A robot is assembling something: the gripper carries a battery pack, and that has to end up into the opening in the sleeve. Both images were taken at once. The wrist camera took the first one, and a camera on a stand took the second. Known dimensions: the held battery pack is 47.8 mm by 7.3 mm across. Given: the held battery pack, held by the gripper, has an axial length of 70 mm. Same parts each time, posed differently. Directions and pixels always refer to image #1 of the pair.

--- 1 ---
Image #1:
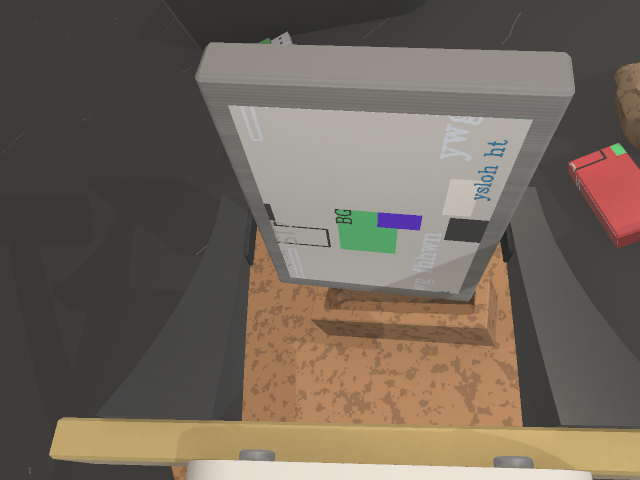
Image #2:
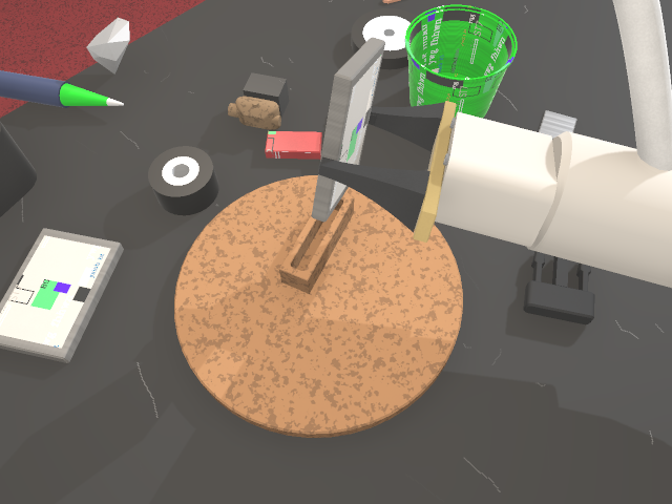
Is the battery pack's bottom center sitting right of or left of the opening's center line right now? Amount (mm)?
3.6 mm right

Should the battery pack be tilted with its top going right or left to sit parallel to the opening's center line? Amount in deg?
20 degrees left

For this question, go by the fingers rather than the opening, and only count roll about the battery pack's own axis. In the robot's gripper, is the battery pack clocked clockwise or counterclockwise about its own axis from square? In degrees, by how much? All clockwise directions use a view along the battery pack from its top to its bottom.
7 degrees clockwise

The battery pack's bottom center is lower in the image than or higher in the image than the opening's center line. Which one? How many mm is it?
9.5 mm lower
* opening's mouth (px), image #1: [393, 298]

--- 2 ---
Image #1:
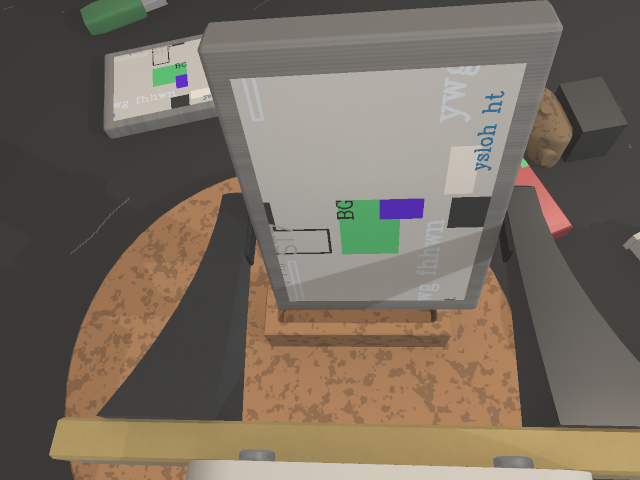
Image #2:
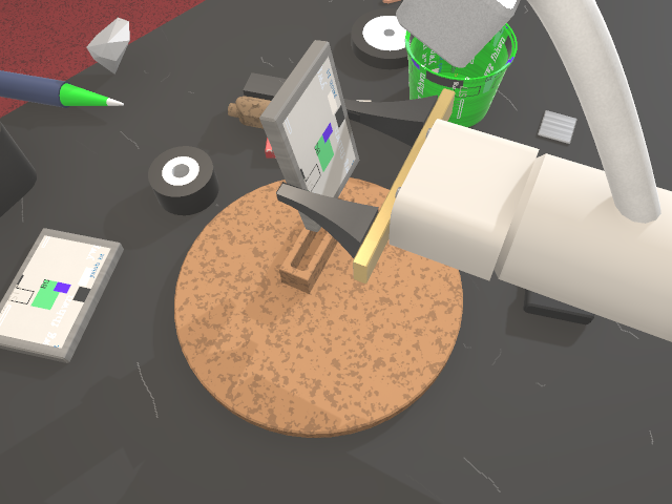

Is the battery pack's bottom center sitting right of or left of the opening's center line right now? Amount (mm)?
5.4 mm right

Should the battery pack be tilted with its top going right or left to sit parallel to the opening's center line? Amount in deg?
0 degrees

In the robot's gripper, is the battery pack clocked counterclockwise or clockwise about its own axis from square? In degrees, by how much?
0 degrees

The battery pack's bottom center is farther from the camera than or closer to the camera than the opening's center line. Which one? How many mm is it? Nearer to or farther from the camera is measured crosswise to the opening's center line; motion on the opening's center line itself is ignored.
7.5 mm closer
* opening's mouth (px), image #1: [355, 308]

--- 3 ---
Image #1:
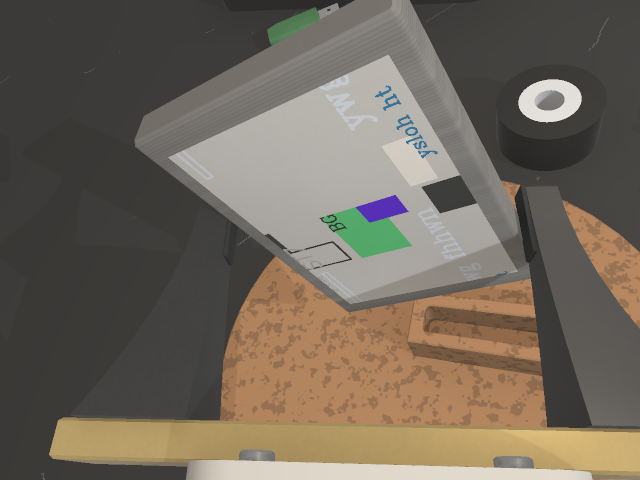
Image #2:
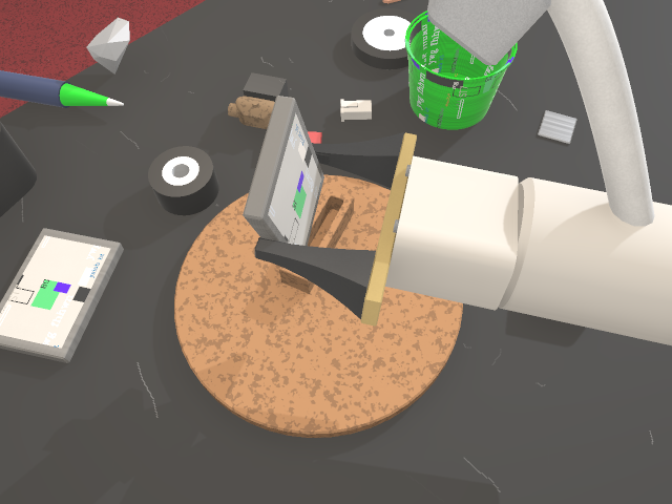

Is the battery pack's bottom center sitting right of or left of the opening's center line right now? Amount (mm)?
17.1 mm left

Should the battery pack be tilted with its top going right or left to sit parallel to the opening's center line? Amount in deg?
15 degrees right

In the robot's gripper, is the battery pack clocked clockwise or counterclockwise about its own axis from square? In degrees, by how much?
3 degrees clockwise

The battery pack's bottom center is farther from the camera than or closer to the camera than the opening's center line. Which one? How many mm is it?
0.0 mm
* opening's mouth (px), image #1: [508, 328]

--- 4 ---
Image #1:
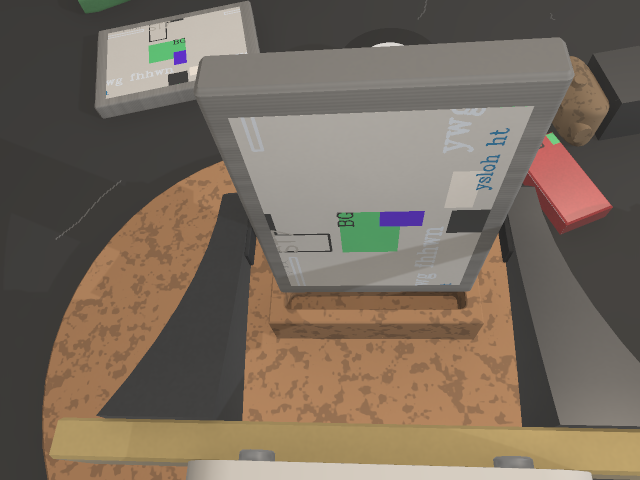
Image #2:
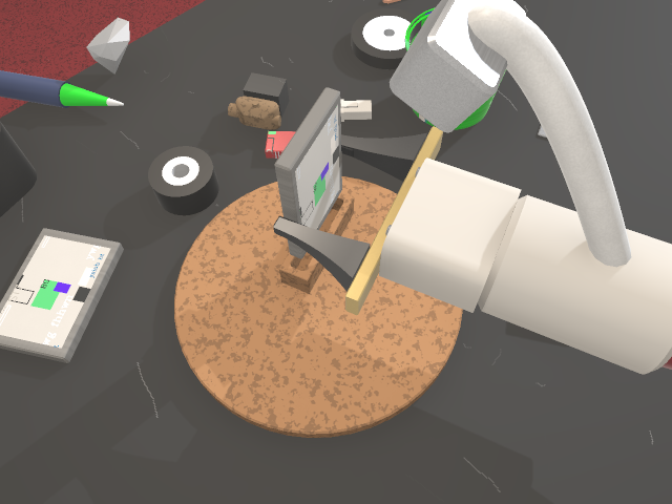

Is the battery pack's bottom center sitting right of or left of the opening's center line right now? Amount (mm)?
0.0 mm

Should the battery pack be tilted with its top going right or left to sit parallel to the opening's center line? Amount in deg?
0 degrees

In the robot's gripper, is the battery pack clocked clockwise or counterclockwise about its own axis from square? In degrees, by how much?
0 degrees

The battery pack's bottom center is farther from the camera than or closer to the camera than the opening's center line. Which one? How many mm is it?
0.0 mm
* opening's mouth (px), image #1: [373, 293]
